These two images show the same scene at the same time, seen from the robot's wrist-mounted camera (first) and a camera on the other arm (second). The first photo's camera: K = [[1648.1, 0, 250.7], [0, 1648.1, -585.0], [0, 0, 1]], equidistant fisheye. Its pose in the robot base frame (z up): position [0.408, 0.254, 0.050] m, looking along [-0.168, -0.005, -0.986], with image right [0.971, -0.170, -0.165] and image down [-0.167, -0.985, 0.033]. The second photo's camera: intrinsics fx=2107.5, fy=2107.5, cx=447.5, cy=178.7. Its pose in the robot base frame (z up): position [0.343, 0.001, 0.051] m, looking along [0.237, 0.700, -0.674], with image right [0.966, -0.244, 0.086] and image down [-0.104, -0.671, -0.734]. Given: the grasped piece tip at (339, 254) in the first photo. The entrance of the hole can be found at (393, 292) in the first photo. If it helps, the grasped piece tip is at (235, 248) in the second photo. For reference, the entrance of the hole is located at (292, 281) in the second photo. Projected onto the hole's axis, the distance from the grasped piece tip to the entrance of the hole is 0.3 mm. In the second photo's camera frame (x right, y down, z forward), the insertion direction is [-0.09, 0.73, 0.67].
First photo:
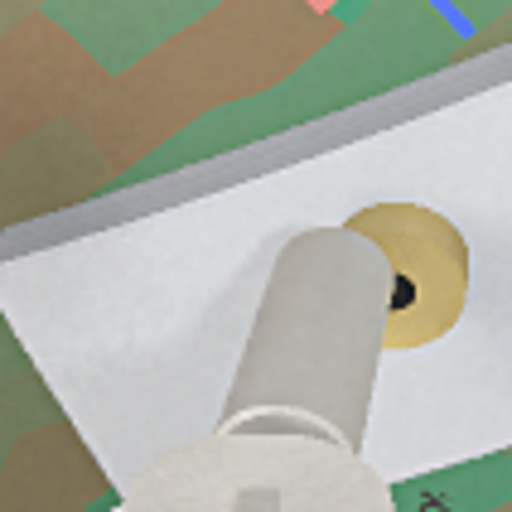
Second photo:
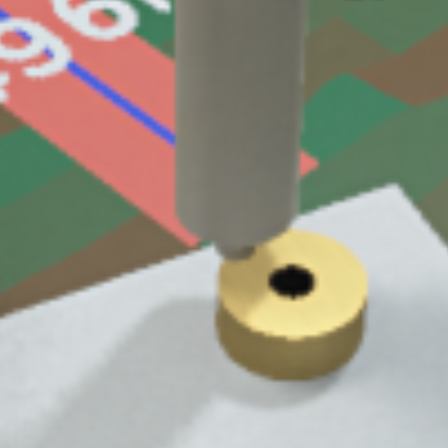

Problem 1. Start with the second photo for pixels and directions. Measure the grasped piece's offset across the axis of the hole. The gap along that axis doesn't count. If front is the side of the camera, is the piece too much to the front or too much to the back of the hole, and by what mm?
Too much to the back, 4.6 mm.

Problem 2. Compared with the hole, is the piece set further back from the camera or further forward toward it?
Further back

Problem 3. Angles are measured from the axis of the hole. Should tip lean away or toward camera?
away

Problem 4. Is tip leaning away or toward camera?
toward
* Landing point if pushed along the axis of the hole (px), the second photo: (235, 249)
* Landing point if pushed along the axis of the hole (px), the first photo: (339, 253)
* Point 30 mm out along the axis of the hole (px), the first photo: (364, 450)
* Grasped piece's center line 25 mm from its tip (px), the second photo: (239, 63)
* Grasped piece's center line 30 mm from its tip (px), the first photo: (300, 397)

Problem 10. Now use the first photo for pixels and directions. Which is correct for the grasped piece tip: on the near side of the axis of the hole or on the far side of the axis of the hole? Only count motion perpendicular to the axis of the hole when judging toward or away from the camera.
Near side
